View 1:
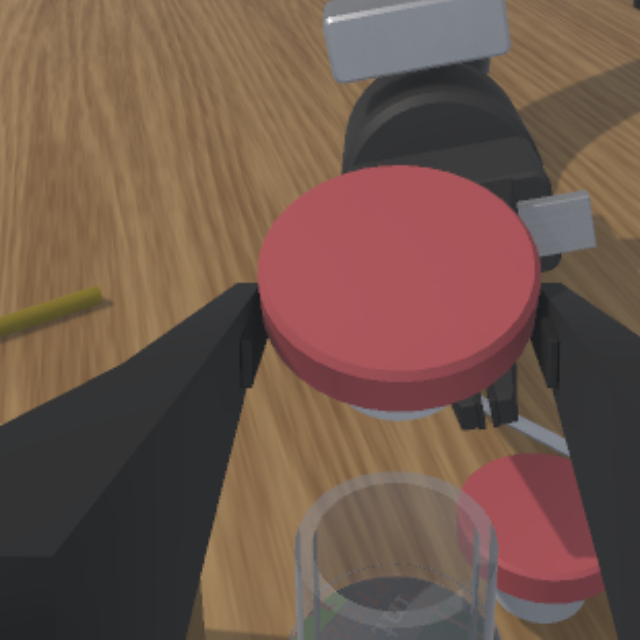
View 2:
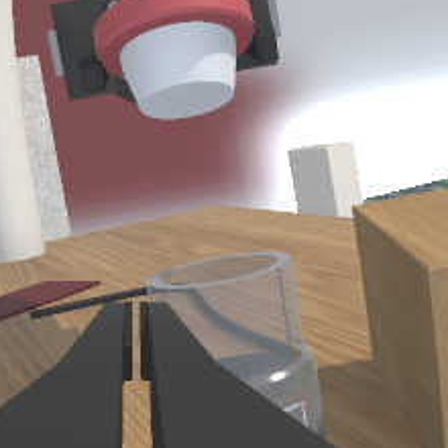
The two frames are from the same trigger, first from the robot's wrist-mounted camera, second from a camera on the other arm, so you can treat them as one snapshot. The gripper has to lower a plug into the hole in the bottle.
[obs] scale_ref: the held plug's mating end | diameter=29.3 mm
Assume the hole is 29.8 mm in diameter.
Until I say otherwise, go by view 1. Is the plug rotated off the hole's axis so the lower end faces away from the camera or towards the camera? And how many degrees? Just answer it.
18.7° away
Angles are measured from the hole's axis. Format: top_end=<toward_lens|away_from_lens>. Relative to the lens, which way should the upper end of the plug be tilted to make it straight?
top_end=away_from_lens
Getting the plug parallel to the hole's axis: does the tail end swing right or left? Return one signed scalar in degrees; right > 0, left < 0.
0.2
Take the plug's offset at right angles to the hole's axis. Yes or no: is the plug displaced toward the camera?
Yes
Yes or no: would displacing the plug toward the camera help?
No
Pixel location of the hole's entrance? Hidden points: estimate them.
(396, 542)
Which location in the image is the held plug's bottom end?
(398, 355)
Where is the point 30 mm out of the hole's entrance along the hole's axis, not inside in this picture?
(398, 402)
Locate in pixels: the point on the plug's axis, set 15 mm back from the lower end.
(399, 293)
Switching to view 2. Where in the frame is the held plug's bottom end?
(187, 101)
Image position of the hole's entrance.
(218, 269)
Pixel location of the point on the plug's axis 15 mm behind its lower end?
(177, 47)
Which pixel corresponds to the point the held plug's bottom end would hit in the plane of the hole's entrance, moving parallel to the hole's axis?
(217, 266)
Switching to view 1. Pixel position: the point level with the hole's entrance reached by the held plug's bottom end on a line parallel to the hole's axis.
(396, 560)
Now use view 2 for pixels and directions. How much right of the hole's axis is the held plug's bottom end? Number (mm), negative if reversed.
-0.1
